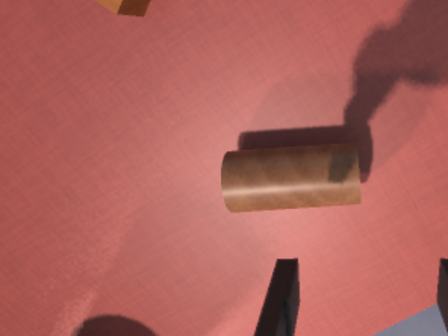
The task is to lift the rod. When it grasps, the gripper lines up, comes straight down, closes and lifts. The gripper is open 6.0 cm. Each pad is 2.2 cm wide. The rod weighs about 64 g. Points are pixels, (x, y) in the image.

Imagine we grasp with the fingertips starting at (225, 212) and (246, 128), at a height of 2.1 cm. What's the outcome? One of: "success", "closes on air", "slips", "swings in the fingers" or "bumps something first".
success
